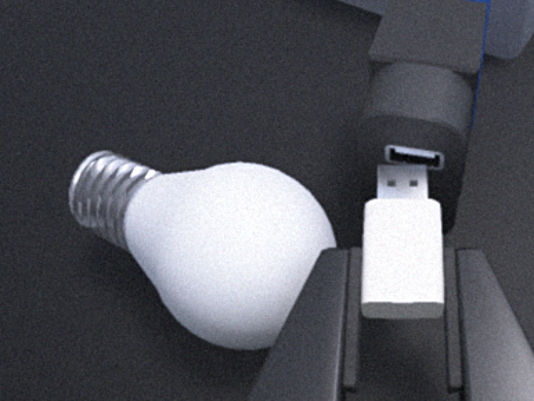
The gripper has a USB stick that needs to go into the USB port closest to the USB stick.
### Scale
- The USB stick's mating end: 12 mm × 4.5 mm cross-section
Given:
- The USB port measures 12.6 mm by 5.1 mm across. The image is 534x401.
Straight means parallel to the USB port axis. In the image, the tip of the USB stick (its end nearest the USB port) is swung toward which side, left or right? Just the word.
left
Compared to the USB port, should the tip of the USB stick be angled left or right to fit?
Right.
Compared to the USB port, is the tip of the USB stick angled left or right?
Left.
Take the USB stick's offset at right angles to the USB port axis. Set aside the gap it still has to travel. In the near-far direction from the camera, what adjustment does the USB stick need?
Move it nearer the camera.
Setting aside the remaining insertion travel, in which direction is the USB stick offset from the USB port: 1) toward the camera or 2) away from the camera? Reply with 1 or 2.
2
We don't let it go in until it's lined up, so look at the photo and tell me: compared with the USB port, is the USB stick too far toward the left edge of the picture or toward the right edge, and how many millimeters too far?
Toward the left edge, 2.2 mm
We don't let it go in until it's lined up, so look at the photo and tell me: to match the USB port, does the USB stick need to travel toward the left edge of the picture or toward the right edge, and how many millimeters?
Toward the right edge, 2.2 mm
